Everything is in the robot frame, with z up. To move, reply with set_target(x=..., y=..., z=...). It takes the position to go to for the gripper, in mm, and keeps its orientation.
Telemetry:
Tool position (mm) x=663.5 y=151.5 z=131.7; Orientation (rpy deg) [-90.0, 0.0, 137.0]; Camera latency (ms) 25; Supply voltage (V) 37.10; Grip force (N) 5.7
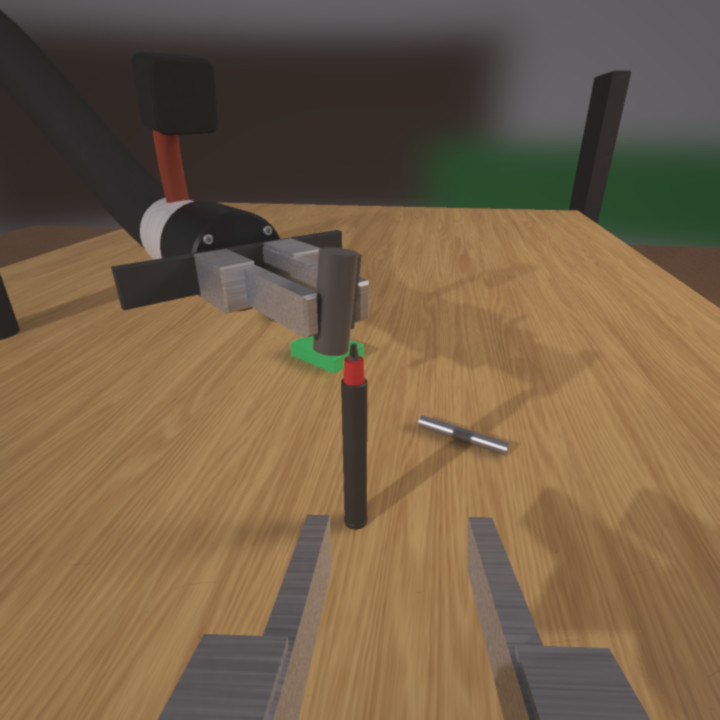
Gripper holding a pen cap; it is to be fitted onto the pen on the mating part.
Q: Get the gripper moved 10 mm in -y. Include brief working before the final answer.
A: Now at x=663.5 y=151.5 z=131.7
Move by x=0.0 y=-10.0 z=0.0
x: 663.5 + 0.0 = 663.5
y: 151.5 - 10.0 = 141.5
z: 131.7 + 0.0 = 131.7
Final answer: set_target(x=663.5, y=141.5, z=131.7)
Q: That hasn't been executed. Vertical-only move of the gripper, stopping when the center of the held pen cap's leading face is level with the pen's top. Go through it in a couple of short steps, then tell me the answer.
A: Now at x=663.5 y=151.5 z=131.7
Move by x=0.0 y=0.0 z=-5.3
x: 663.5 + 0.0 = 663.5
y: 151.5 + 0.0 = 151.5
z: 131.7 - 5.3 = 126.4
Final answer: set_target(x=663.5, y=151.5, z=126.4)
